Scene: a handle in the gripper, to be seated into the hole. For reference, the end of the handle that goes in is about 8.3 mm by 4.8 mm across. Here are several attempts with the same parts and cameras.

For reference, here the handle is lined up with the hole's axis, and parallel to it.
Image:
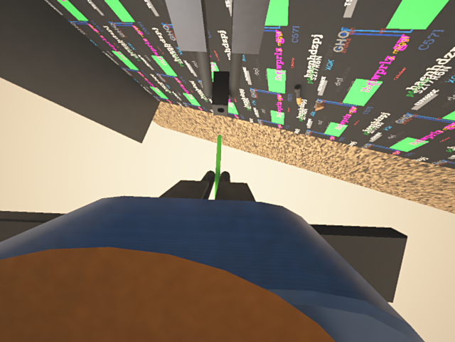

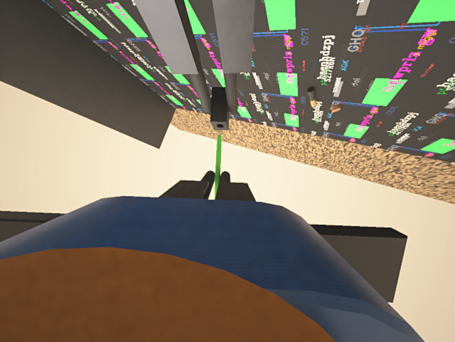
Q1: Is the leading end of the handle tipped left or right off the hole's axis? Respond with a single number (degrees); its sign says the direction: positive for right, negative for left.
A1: 0
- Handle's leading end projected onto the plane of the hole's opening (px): (220, 125)
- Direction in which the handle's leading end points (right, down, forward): [0.04, -0.99, 0.11]

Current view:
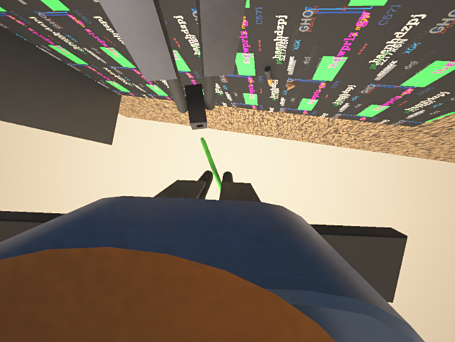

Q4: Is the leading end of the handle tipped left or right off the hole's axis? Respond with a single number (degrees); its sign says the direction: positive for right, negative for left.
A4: -14
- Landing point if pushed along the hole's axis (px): (199, 123)
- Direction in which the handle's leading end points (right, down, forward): [-0.35, -0.92, -0.17]

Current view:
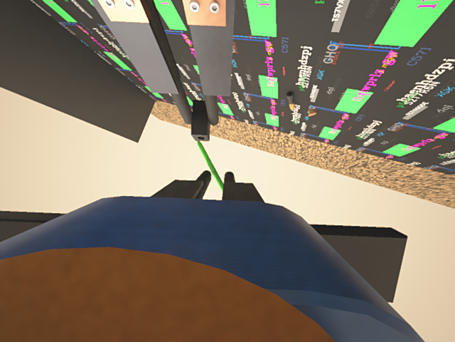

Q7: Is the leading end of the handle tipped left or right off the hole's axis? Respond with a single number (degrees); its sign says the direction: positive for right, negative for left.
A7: -27
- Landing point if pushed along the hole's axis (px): (198, 138)
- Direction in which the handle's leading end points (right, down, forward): [-0.47, -0.83, 0.29]
